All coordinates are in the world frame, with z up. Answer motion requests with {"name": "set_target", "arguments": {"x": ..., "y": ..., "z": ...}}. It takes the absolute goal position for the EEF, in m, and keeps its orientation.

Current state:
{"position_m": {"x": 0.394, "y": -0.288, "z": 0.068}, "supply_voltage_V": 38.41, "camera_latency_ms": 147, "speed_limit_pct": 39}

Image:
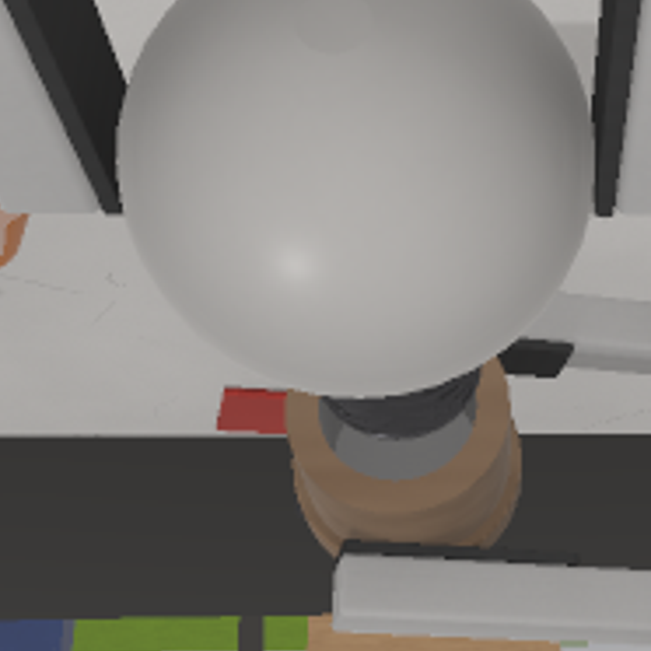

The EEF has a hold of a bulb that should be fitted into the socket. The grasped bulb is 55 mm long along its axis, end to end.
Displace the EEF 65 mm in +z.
{"name": "set_target", "arguments": {"x": 0.394, "y": -0.288, "z": 0.133}}
